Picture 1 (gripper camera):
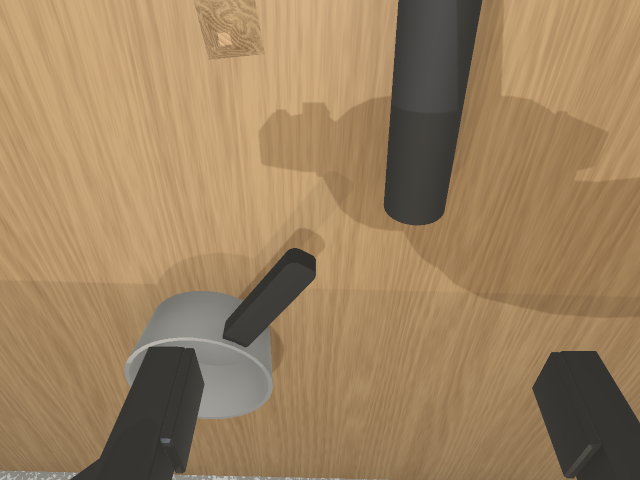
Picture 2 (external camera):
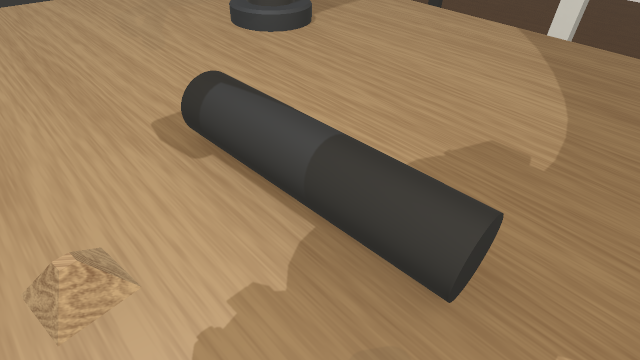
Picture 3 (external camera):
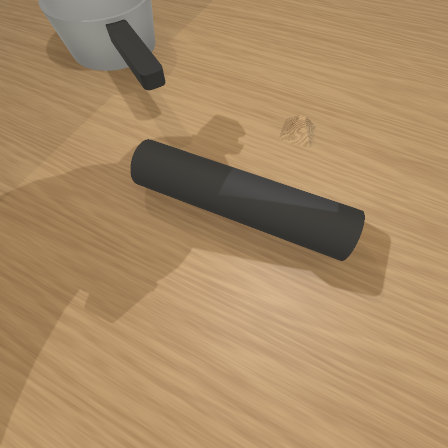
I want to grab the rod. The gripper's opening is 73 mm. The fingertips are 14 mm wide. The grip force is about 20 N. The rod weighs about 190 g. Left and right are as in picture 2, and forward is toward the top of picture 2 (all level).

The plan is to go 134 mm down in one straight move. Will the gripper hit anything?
No
